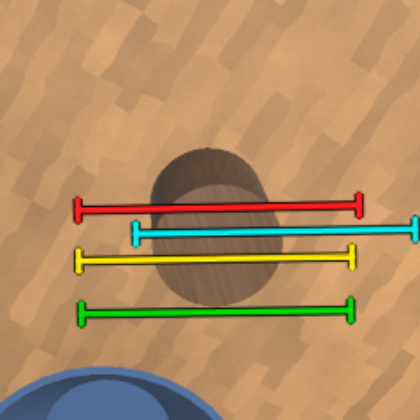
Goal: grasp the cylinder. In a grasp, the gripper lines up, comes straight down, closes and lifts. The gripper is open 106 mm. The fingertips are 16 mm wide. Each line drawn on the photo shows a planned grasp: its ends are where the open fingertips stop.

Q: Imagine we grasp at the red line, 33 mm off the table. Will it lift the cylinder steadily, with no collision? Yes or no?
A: Yes
